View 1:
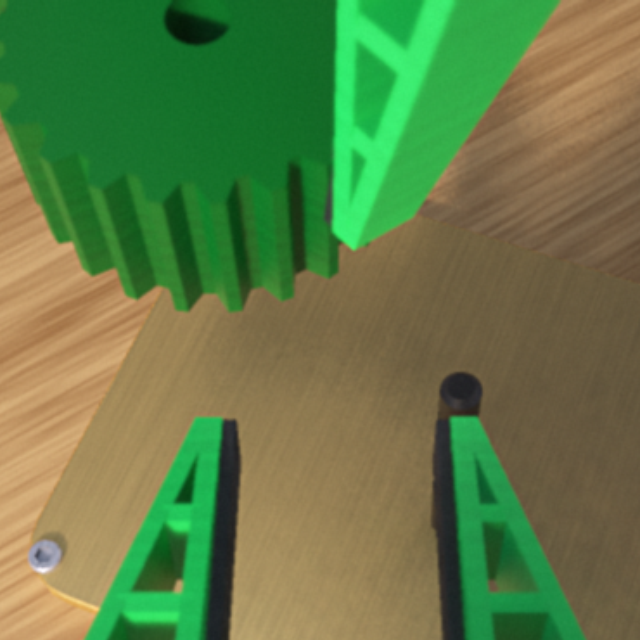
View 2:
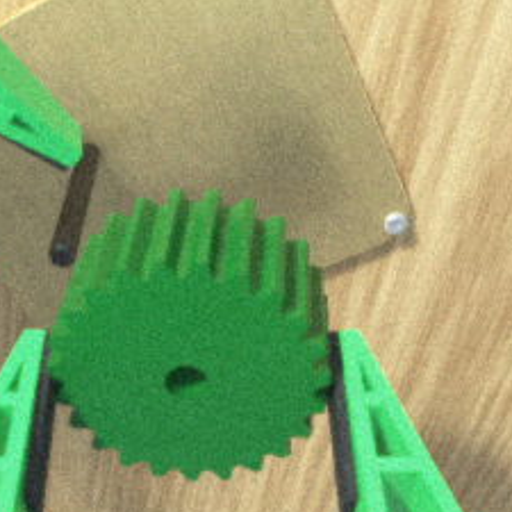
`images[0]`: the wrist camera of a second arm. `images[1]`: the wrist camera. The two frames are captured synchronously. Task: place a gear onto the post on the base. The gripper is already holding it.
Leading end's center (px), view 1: (217, 147)
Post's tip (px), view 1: (461, 387)
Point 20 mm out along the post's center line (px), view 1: (469, 314)
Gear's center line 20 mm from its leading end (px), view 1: (200, 33)
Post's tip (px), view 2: (61, 258)
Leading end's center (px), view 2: (199, 302)
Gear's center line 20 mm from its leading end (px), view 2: (188, 373)
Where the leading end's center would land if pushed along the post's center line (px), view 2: (203, 204)
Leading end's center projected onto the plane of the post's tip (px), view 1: (249, 302)

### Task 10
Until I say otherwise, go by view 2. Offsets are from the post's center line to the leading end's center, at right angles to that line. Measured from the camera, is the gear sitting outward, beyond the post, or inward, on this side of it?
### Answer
Inward

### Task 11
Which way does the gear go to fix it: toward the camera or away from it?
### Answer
Away from the camera, 19.5 mm.

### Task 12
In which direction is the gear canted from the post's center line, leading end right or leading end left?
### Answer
Right

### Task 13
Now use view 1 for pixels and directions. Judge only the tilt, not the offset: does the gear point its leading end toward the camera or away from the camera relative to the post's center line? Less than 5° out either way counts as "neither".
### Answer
neither

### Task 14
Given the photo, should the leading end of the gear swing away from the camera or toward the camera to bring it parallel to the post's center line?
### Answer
Toward
